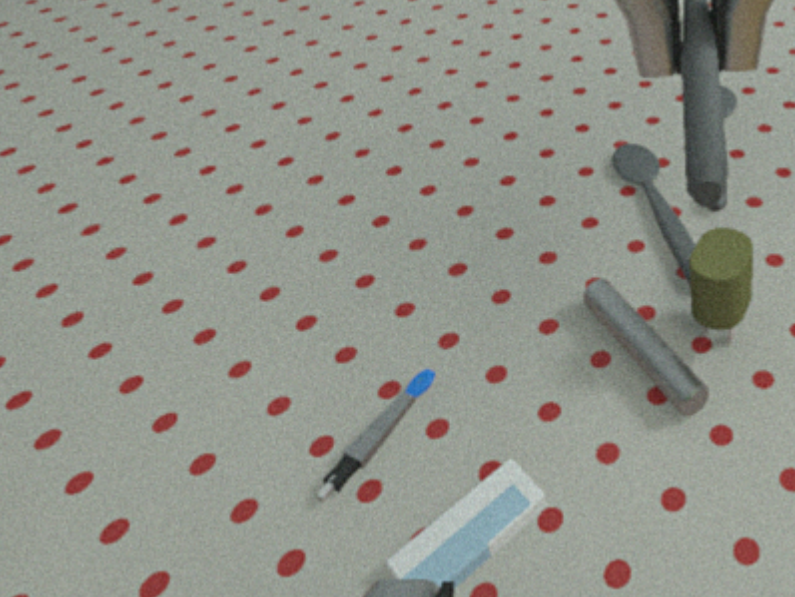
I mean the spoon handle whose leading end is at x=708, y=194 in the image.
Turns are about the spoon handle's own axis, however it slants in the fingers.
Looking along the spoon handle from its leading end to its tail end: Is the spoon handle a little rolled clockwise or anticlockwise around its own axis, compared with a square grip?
clockwise
